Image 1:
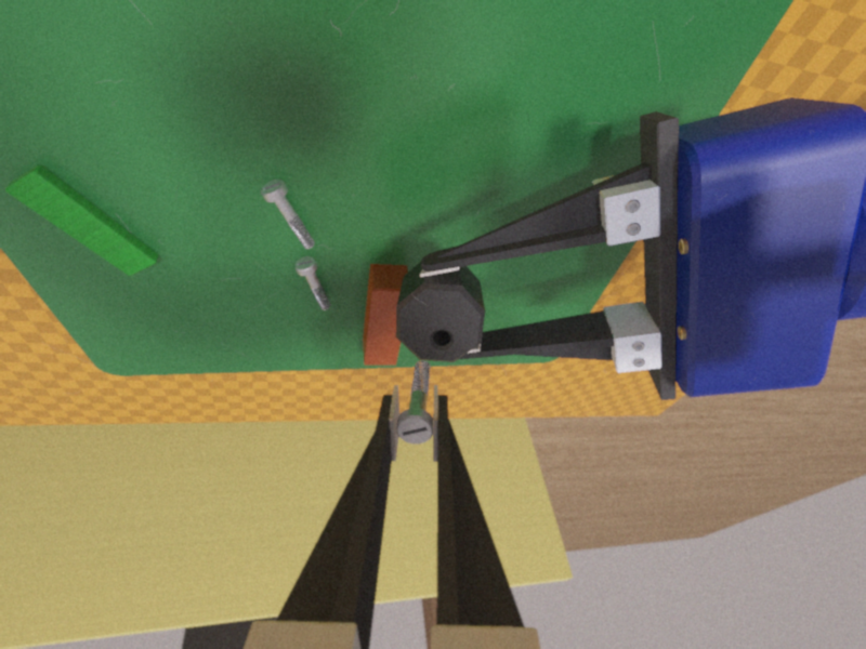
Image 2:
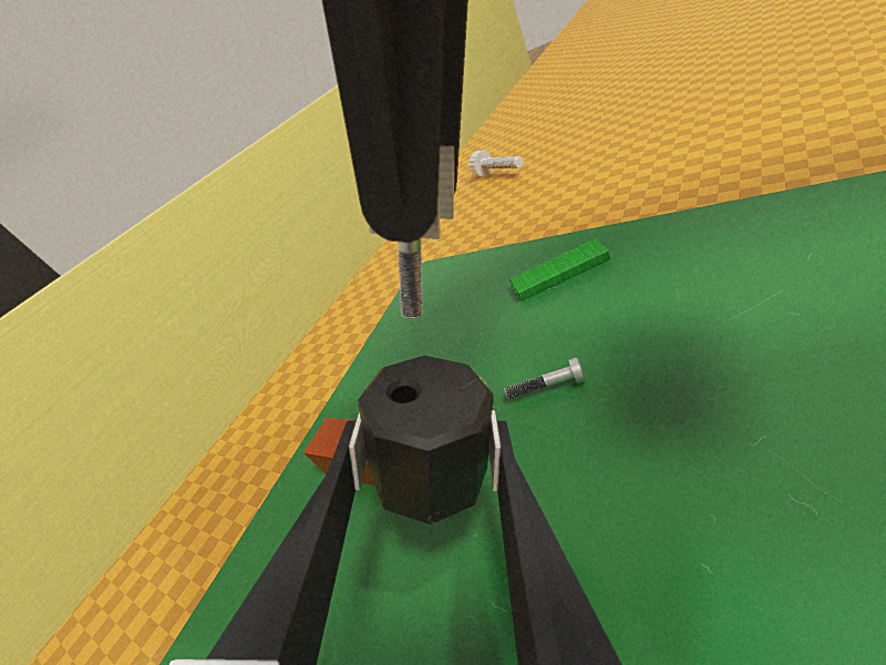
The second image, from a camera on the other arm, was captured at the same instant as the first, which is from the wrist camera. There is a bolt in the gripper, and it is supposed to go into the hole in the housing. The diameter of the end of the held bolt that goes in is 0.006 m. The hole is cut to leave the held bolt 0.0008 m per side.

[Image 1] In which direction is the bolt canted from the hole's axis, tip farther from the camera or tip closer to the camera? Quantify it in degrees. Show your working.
If it were straight, the bolt would be seen about 34° from end-on
It's seen about 33° from end-on
Its rear end leans 34 - 33 = 1° closer to the camera, so its tip points farther from the camera
Answer: 1° farther
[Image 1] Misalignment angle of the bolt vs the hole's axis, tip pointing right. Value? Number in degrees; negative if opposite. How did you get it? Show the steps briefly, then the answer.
Tip at (422, 366)
30 mm back along its center line: (416, 419)
If it were straight, that would be at (417, 420)
The difference has a component of 1.8 px left
At about 3.19 px/mm, that's 1.8 / 3.19 = 0.6 mm
Its rear end leans asin(0.6 / 30) = 1° that way, so its tip points right
Answer: 1
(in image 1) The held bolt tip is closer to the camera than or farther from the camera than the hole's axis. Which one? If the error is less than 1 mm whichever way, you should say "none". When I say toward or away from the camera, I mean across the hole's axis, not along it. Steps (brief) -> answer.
Image 1: tip at (422, 366), hole at (441, 340)
Image 2: tip at (411, 313), hole at (403, 390)
Let g be the gap along the axis, d the offset away from image 1's camera, and s the offset to the right in image 1
s ≈ -7.0 mm
In image 1 it looks 10.2 mm out along the axis: 0.5 g + 0.86 d + 0.03 s = 10.2
In image 2 it looks 20.5 mm out along the axis: 0.75 g + 0.28 d - 0.6 s = 20.5
Solving: g = 22.0 mm, d = -0.7 mm
Answer: none
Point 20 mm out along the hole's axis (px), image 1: (441, 366)
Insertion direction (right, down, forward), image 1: [0.04, -0.49, 0.87]
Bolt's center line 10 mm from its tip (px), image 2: (410, 280)
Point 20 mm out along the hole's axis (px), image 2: (399, 333)
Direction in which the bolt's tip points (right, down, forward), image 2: [0.00, 0.82, 0.57]
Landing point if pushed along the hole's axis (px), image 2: (415, 376)
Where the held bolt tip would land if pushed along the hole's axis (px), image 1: (425, 337)
